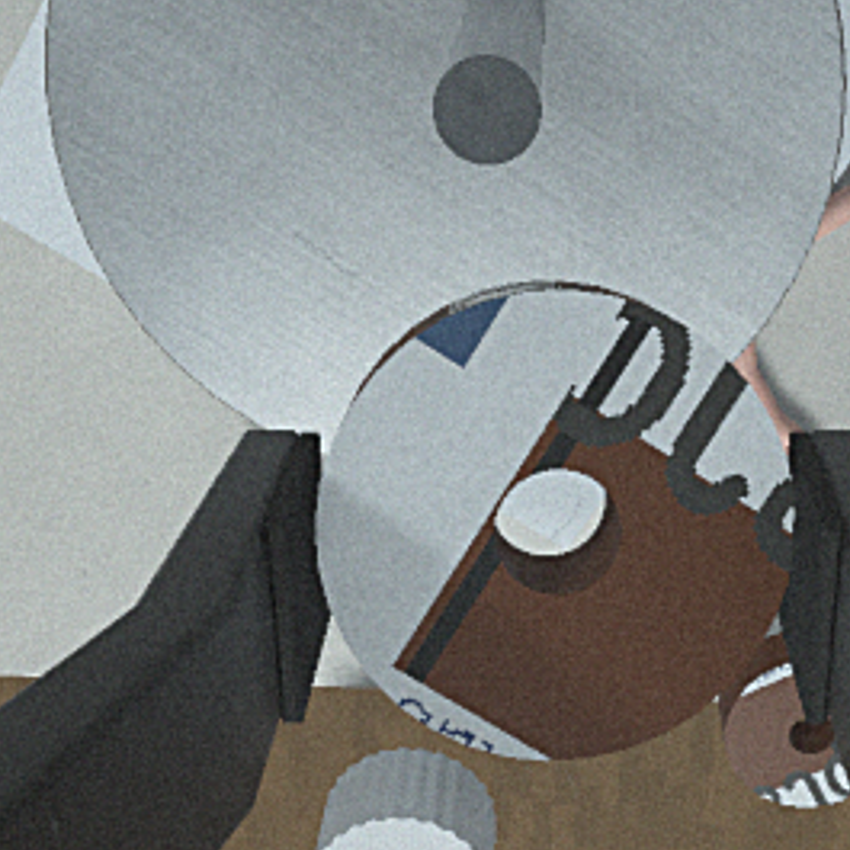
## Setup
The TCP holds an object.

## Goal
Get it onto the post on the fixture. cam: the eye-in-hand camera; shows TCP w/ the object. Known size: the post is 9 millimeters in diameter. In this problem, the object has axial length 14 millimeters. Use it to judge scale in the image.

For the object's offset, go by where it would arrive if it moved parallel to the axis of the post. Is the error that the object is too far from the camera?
Yes
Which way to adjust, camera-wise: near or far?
Near.
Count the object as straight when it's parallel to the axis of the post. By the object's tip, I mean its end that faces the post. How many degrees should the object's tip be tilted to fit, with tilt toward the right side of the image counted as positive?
3°
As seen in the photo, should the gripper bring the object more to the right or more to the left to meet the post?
It should bring it more to the left.
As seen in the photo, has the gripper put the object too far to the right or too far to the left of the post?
It has put it too far to the right.
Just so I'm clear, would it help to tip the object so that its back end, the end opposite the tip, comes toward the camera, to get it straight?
No
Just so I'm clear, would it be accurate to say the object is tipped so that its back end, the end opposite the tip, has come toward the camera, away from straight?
Yes
